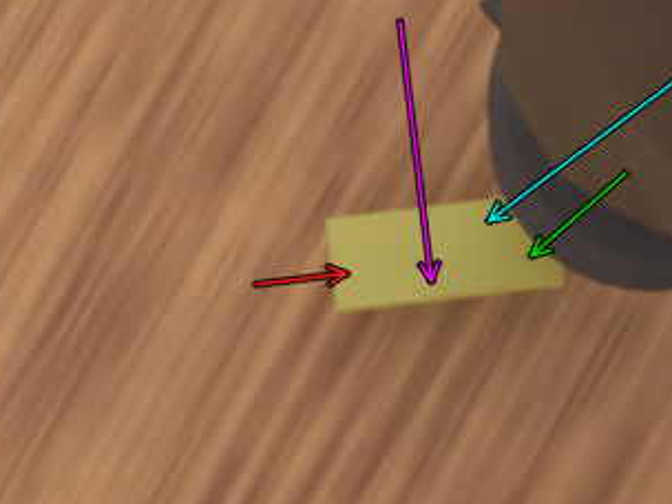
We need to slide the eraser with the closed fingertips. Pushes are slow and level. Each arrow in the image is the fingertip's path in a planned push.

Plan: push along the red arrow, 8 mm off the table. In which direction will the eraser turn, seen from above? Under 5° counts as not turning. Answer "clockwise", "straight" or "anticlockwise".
straight
